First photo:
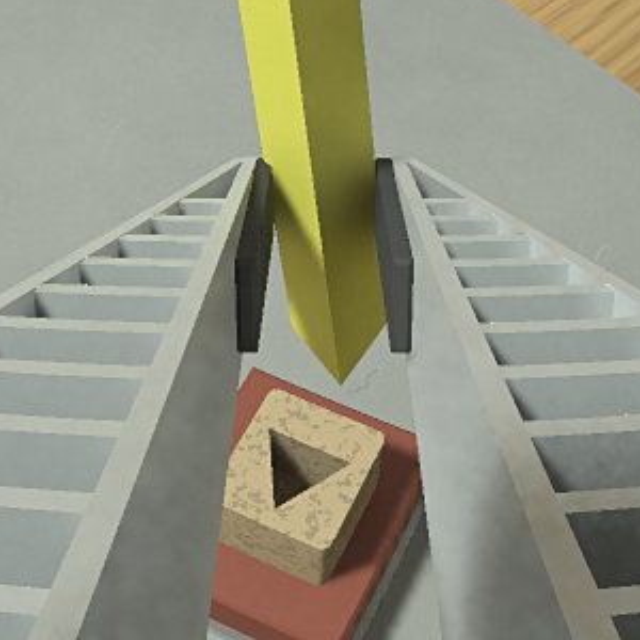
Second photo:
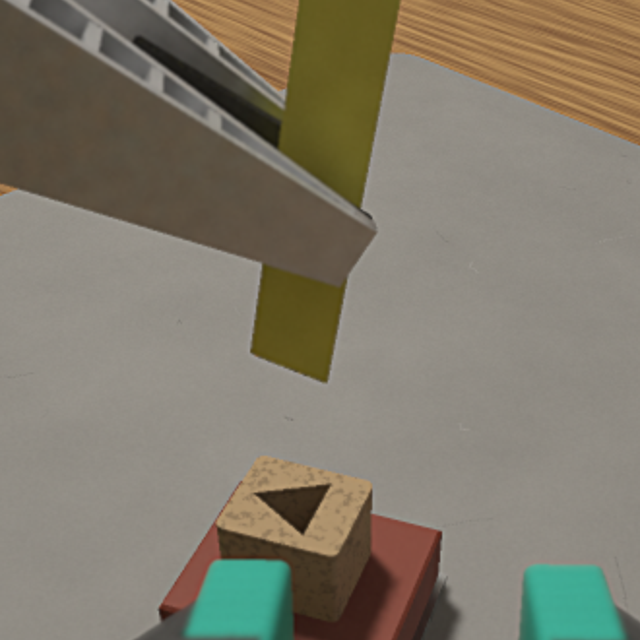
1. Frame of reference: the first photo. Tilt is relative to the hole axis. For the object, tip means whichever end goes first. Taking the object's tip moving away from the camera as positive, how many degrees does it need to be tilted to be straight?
11°
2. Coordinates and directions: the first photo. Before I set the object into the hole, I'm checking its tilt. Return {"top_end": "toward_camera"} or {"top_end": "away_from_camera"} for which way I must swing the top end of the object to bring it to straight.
{"top_end": "toward_camera"}
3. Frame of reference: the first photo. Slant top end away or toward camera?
toward
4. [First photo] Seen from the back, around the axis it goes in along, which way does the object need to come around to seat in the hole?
Clockwise
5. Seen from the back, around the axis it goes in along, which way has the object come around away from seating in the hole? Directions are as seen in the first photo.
Counterclockwise
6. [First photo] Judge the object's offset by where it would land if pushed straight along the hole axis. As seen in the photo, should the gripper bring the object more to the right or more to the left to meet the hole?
It should bring it more to the left.
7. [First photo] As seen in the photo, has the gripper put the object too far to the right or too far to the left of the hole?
It has put it too far to the right.
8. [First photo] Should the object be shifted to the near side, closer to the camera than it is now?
Yes
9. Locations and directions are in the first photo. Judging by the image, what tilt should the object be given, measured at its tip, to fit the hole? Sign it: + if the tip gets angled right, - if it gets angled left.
-7°
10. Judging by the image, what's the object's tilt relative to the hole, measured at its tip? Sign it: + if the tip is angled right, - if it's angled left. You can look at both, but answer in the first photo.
7°
